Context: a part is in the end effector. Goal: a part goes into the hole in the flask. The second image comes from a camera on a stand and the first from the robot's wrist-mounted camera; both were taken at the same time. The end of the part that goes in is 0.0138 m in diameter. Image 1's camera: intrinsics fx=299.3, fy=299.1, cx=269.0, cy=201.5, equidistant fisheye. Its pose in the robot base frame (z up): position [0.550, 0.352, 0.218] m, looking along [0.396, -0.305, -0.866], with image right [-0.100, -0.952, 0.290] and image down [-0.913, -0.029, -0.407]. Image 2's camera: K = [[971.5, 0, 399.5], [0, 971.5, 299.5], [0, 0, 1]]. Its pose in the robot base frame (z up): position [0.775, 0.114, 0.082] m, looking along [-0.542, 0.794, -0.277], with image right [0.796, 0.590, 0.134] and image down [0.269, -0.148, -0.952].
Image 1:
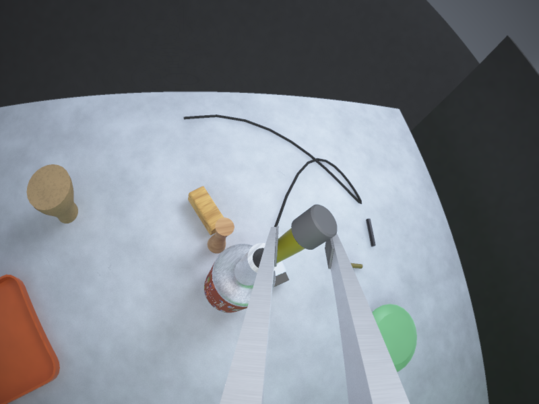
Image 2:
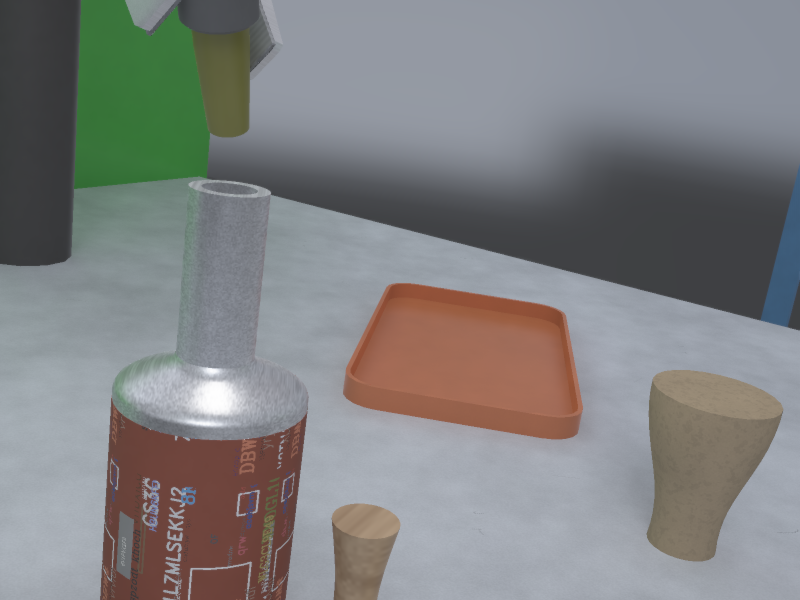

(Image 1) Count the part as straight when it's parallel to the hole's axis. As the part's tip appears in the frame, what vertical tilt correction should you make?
Tip tilted up
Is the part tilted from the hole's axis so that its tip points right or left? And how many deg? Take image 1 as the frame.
21° left
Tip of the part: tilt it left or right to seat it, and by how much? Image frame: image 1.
Right by 21°
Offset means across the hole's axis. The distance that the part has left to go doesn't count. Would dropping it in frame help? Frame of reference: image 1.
No
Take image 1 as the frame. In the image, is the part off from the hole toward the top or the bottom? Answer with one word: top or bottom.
bottom
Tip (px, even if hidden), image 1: [270, 256]
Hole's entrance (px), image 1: [263, 258]
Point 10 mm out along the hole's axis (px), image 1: [267, 254]
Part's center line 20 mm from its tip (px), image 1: [291, 242]
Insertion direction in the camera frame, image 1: [-0.29, 0.41, 0.87]
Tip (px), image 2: [228, 126]
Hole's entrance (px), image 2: [229, 188]
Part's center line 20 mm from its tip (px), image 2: [222, 56]
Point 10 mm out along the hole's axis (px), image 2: [233, 150]
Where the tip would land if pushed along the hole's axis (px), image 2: [223, 186]
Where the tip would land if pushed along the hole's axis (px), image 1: [263, 262]
